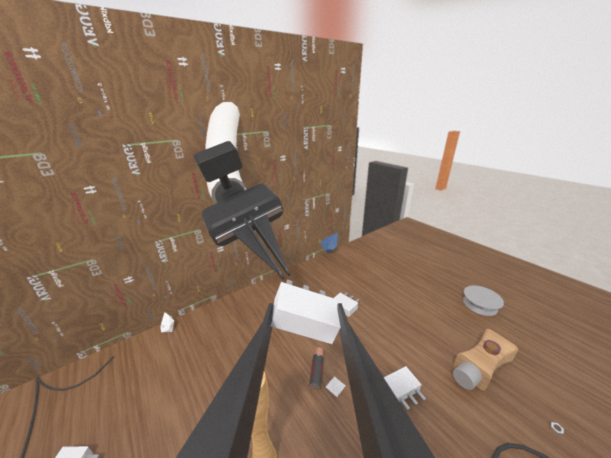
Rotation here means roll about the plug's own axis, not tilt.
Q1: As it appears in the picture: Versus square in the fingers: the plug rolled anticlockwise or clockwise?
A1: clockwise
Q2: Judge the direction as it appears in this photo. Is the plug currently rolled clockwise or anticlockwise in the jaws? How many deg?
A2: clockwise, 20°
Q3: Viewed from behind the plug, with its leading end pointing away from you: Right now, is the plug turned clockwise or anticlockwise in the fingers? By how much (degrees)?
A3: clockwise, 20°
